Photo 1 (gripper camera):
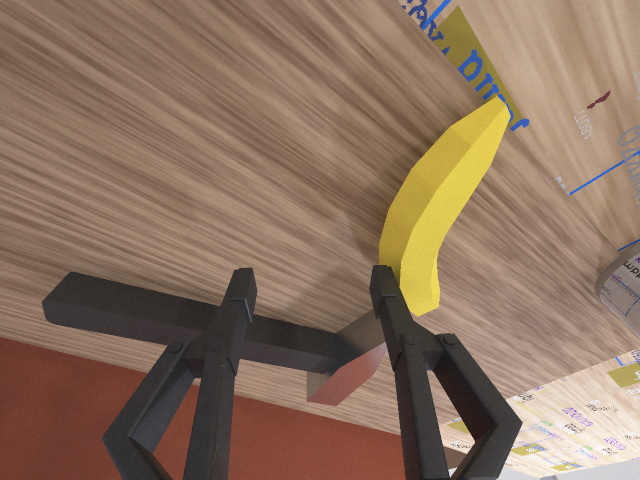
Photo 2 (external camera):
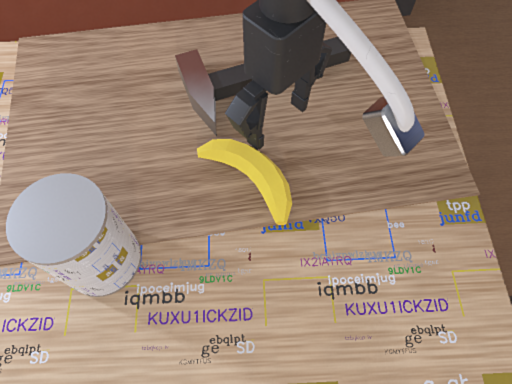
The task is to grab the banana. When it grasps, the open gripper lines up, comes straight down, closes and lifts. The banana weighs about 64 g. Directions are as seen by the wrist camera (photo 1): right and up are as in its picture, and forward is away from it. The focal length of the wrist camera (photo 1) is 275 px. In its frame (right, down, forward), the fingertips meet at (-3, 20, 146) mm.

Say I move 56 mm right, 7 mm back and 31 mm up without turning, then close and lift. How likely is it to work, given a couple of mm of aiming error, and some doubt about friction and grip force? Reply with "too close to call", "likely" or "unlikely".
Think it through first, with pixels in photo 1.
Open fingertips: (364, 220) and (484, 218)
Their height above the table: 10 mm
Way in: clear.
The fingers overlap it by 17 mm from their tips.
Width at the pads: 33 mm
Once gripped, the pads press on it about 5° from head-on.
Weight: about 64 g
Center of mass: (421, 240), 15 mm horizontally from the middle of where it's gripped
The pads can hold that.
Answer: likely

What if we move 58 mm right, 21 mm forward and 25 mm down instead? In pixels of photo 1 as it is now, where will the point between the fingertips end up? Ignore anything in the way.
(410, 315)

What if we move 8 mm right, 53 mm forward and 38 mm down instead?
(325, 321)
